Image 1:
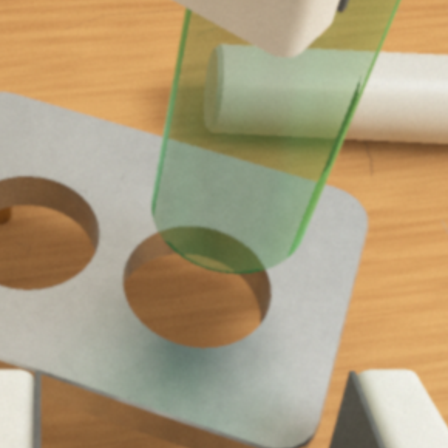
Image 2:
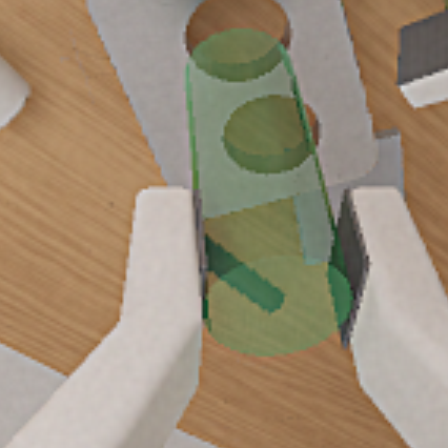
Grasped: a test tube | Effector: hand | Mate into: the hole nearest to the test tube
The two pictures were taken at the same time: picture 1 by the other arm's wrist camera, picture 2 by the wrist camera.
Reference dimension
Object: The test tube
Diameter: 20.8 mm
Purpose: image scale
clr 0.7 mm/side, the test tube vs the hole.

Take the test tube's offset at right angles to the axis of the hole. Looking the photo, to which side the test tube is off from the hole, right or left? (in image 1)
Right
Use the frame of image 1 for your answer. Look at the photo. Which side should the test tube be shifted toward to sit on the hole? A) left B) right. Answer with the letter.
A
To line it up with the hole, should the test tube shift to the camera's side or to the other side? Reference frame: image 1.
the camera's side
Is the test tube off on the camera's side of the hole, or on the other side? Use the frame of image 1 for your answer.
the other side
